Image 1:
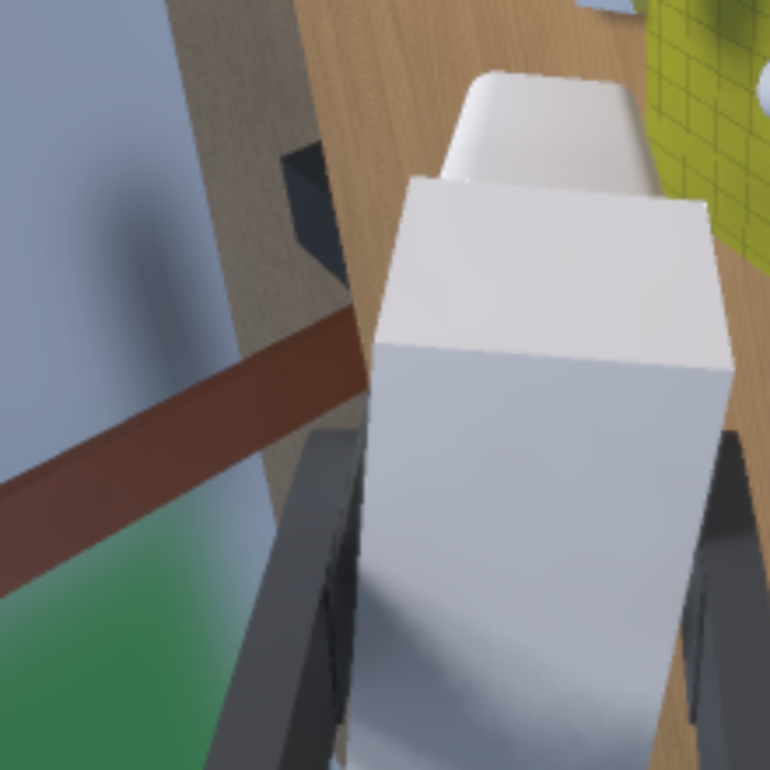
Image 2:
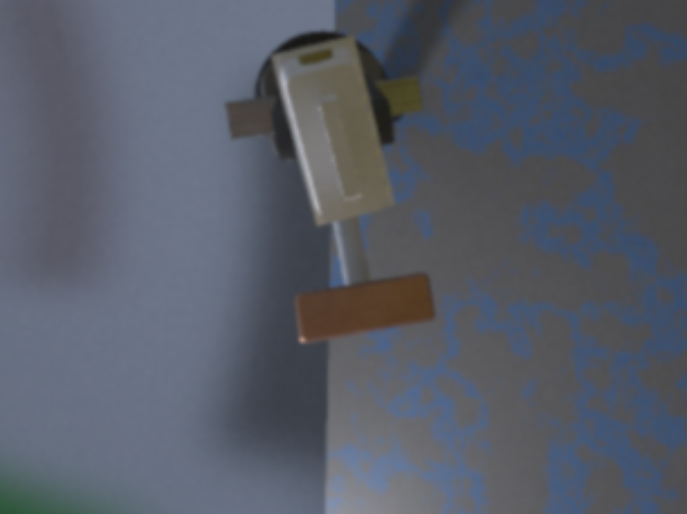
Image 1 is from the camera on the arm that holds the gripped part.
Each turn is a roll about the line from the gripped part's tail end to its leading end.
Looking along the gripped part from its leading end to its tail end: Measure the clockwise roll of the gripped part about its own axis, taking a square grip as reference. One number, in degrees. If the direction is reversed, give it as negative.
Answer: -6

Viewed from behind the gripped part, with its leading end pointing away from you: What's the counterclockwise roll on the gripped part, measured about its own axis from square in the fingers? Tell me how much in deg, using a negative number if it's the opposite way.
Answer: -6

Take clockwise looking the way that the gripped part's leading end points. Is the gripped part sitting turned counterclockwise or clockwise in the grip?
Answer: Clockwise
